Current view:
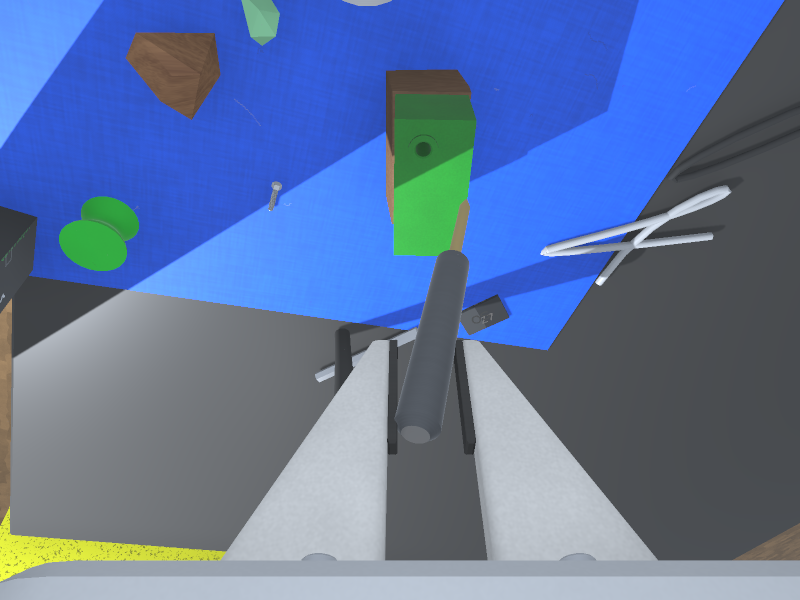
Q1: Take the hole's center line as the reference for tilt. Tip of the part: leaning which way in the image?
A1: Right
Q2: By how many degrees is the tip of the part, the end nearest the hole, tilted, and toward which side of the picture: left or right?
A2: 12° to the right
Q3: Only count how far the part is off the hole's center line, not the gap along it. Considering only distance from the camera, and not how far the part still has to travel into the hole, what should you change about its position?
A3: Move it closer to the camera
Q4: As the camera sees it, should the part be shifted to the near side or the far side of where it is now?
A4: the near side
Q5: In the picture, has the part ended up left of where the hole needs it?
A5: No
